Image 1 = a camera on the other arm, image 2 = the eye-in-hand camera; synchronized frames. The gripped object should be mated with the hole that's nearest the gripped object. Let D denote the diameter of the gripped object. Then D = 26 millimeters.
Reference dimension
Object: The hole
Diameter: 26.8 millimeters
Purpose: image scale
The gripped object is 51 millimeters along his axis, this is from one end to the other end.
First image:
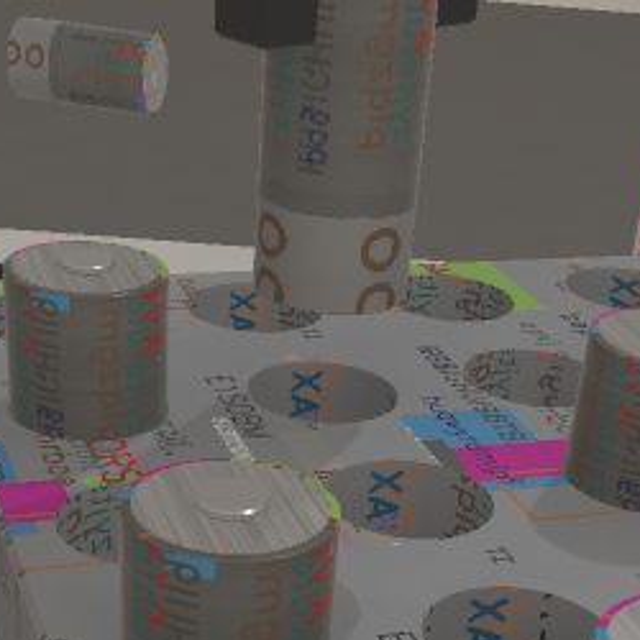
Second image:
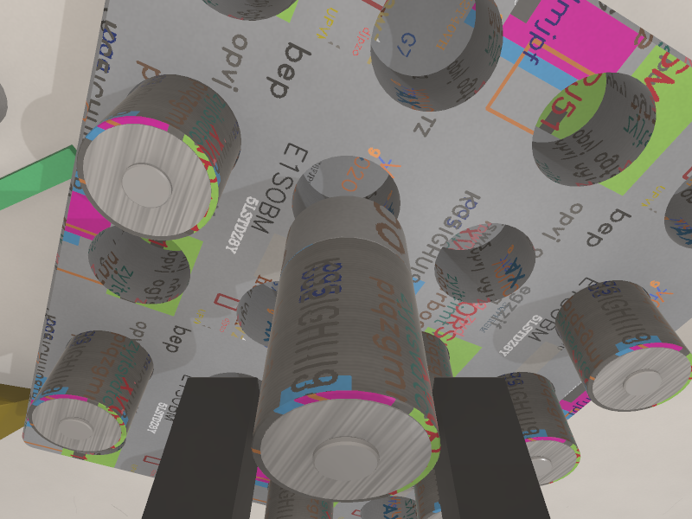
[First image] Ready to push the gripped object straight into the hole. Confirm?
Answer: Yes. It's lined up and straight, so push it straight in.
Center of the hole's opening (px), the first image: x=322, y=391
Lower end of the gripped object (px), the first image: x=330, y=288
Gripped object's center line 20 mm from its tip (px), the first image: x=339, y=165
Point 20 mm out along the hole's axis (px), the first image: x=331, y=278
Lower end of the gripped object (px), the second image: x=345, y=247
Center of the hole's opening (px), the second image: x=346, y=205
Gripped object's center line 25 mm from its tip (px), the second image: x=345, y=327
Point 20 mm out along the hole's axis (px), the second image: x=345, y=252
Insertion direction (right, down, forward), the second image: [0.00, -0.59, 0.81]
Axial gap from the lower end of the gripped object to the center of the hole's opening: 18.2 mm
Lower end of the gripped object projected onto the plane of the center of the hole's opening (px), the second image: x=346, y=205
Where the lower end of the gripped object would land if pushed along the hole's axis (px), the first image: x=322, y=391
